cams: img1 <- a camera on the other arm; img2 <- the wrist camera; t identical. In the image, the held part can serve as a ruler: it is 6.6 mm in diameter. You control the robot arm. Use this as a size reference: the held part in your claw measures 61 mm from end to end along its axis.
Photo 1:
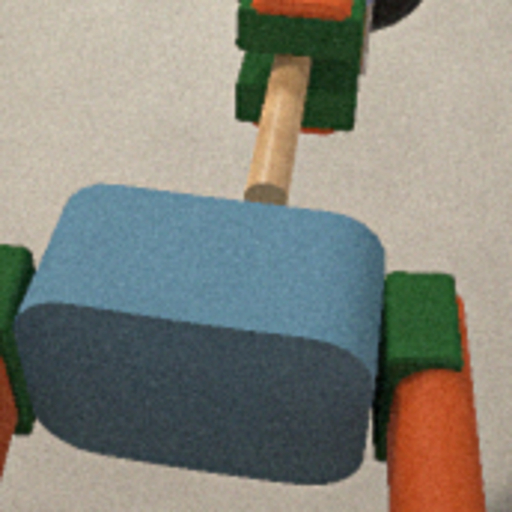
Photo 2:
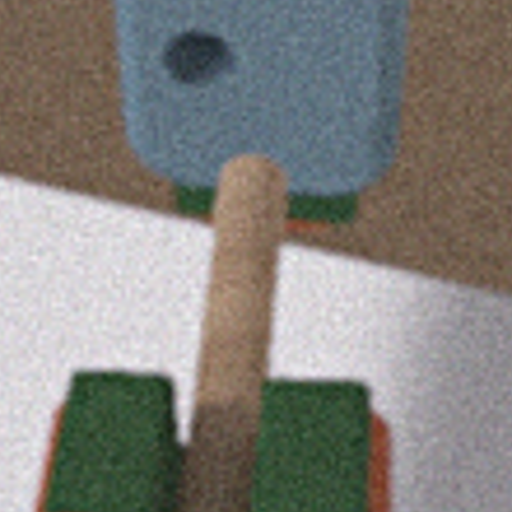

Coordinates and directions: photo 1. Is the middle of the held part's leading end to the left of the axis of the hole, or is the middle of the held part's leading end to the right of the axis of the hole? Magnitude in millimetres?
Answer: Right, 3.1 mm

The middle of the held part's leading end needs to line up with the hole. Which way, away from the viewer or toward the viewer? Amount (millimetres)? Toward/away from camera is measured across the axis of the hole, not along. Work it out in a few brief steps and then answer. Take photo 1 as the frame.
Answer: Photo 1: leading end at (265, 199), hole at (233, 238)
Photo 2: leading end at (254, 181), hole at (199, 60)
Let g be the gap along the axis, d the offset away from photo 1's camera, and s the offset to the right in photo 1
s ≈ 3.1 mm
In photo 1 it looks 6.8 mm out along the axis: 0.72 g - 0.7 d + 0.01 s = 6.8
In photo 2 it looks 8.2 mm across the axis (right is positive): 0.92 d + 0.39 s = 8.2
Solving: g = 16.8 mm, d = 7.6 mm
Final answer: Toward, 7.6 mm

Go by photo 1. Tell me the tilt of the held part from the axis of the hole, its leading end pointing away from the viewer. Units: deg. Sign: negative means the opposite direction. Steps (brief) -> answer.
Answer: Leading end at (265, 199)
30 mm back along its center line: (287, 89)
If it were straight, that would be at (292, 82)
The difference has a component of 7.4 px away from the viewer
At about 4.67 px/mm, that's 7.4 / 4.67 = 1.6 mm
Its tail end leans asin(1.6 / 30) = 3° that way, so its leading end points toward the viewer
Final answer: -3

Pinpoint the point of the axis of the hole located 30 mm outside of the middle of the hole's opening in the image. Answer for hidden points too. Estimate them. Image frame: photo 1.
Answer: (268, 102)

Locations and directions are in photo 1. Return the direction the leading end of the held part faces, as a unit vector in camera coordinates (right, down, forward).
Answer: [-0.05, 0.50, -0.86]

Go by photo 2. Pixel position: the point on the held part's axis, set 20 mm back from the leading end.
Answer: (238, 323)

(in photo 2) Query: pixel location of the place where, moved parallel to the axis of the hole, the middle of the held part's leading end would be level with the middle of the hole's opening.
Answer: (273, 78)

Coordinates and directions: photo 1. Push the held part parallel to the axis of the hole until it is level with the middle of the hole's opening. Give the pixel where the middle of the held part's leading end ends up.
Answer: (247, 281)

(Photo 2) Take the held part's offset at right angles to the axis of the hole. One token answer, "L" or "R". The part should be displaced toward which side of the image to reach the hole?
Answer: L

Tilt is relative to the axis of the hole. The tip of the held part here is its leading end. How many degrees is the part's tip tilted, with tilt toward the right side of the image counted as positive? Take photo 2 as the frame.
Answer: -2°

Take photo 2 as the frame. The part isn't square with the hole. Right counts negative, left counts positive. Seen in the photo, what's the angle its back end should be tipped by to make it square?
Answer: 2°
